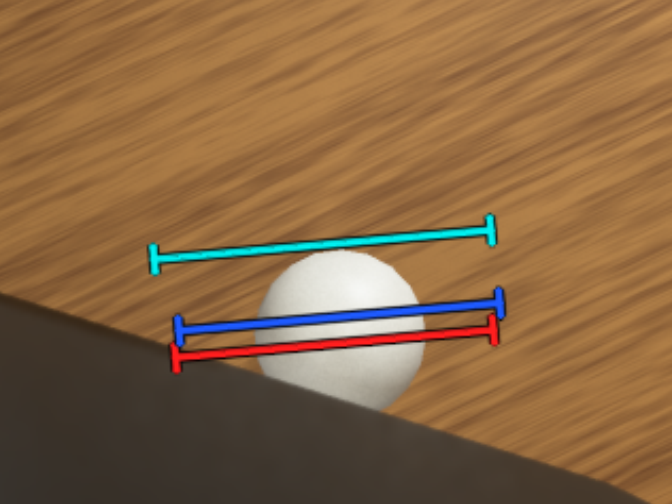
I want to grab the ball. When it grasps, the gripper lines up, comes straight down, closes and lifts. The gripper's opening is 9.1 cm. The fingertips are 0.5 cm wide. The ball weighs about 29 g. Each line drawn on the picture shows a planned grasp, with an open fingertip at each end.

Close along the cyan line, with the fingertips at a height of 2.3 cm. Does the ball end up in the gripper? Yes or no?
No
